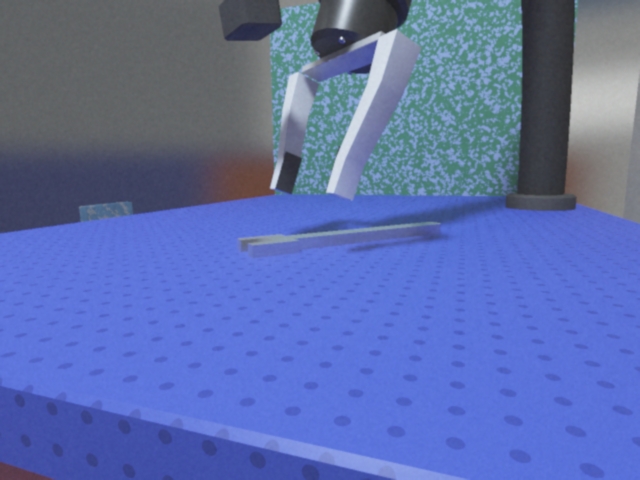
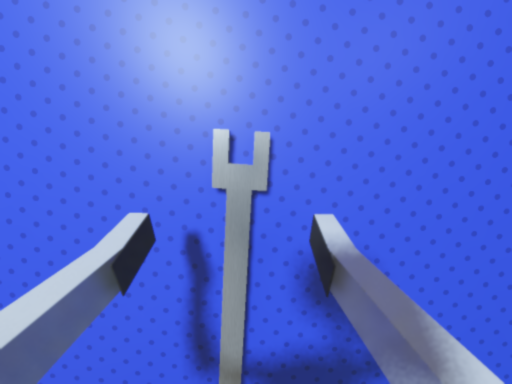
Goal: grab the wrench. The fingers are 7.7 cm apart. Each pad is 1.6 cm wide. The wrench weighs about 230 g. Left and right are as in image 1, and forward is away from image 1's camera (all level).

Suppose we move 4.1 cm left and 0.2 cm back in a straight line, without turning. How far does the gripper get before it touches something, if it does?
All the way
